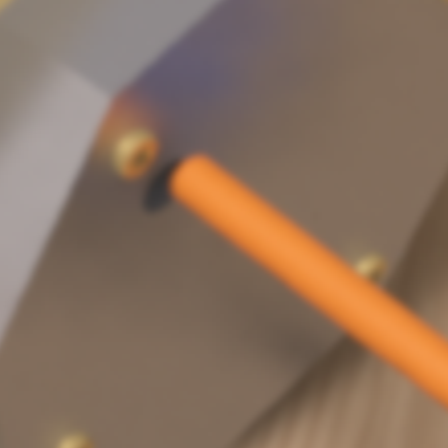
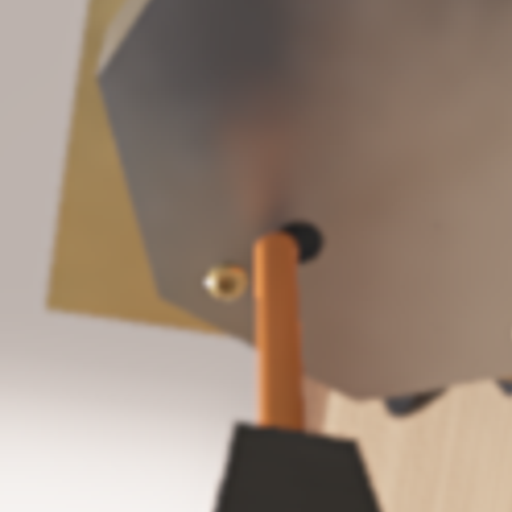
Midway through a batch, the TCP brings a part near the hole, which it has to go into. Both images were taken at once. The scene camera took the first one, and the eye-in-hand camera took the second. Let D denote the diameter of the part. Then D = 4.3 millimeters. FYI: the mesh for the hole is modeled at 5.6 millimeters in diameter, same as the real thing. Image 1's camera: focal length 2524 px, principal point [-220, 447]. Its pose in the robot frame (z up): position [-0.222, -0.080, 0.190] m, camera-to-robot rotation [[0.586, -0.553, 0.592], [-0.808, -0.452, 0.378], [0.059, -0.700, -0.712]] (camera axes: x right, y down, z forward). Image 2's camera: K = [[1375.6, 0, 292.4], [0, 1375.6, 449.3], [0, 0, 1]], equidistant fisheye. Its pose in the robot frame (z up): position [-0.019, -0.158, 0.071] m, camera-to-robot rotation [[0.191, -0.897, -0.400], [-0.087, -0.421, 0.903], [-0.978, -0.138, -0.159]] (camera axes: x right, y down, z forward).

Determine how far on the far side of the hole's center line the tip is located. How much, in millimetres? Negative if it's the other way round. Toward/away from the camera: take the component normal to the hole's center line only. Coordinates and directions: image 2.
-1
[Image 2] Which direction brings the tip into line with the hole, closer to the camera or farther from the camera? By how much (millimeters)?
farther, 1 mm
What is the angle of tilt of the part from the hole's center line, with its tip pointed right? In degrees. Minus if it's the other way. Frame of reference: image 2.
1
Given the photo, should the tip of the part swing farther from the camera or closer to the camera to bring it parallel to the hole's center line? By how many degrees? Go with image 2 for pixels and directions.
farther, 3°
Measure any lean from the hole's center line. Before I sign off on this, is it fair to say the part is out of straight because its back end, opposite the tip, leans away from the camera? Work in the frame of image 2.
Yes
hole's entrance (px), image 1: [165, 186]
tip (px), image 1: [187, 174]
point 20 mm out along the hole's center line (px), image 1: [338, 309]
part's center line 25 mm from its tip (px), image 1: [400, 338]
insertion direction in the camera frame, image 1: [-0.65, -0.57, 0.51]
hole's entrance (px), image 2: [299, 242]
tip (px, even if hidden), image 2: [276, 247]
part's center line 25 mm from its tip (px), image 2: [281, 391]
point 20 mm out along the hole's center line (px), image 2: [307, 343]
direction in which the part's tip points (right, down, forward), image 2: [-0.03, -0.66, 0.75]
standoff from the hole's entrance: 2 mm
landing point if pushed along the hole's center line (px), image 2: [275, 238]
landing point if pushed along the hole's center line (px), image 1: [170, 162]
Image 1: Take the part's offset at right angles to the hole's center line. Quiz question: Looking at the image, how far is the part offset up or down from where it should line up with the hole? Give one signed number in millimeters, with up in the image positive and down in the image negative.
+2 mm
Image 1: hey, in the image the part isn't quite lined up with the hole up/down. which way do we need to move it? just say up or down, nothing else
down
